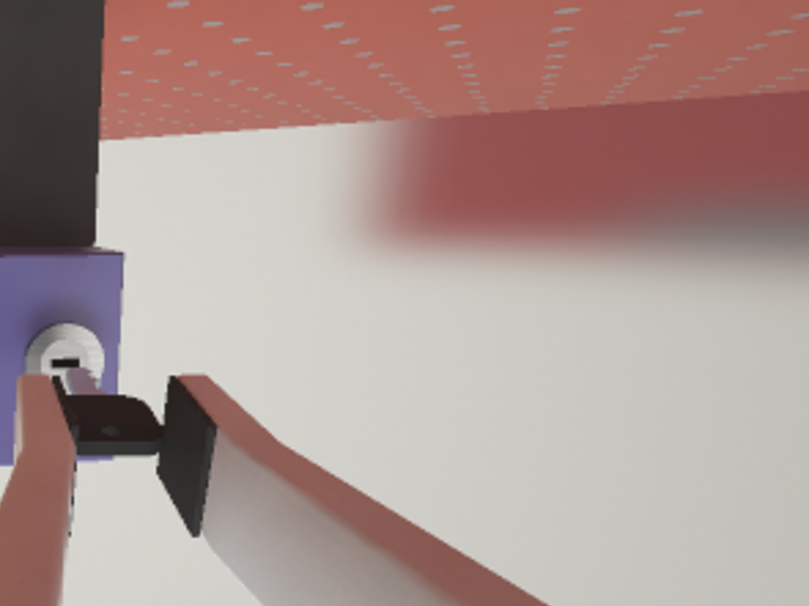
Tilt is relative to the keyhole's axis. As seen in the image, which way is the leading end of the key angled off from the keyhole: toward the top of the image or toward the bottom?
top
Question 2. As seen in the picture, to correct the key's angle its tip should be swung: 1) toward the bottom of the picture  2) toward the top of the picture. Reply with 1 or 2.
1
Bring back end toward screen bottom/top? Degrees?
Toward screen top, 8.3°
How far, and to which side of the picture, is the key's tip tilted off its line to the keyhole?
6.3° to the right
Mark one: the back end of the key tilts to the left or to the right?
left
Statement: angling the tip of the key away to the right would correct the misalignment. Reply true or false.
false
